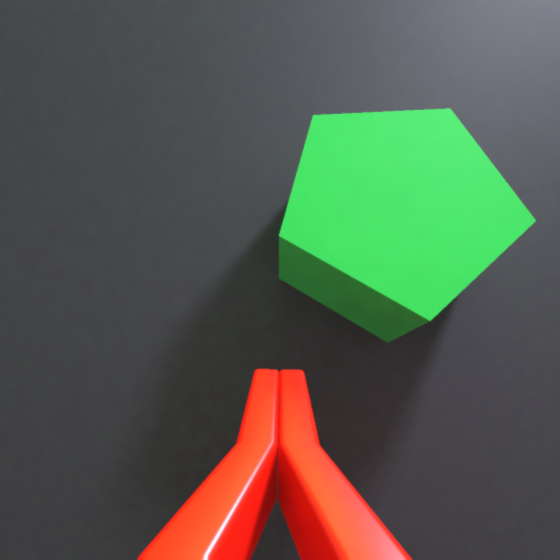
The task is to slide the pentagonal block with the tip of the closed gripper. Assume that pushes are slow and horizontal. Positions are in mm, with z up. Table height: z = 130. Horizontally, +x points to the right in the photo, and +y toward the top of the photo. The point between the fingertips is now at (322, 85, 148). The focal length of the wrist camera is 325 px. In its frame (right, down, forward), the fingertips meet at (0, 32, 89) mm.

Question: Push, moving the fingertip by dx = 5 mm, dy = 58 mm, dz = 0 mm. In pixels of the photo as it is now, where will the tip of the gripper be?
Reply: (294, 214)

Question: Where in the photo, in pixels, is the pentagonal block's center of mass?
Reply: (383, 221)

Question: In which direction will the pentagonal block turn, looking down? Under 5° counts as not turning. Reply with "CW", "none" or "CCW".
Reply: CW

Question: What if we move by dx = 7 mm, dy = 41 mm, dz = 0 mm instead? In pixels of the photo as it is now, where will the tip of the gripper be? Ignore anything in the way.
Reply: (301, 261)

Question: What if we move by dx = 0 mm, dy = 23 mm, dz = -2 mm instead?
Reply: (278, 317)

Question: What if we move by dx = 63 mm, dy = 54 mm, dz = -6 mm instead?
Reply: (458, 233)

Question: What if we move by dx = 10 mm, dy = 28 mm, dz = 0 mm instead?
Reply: (311, 301)
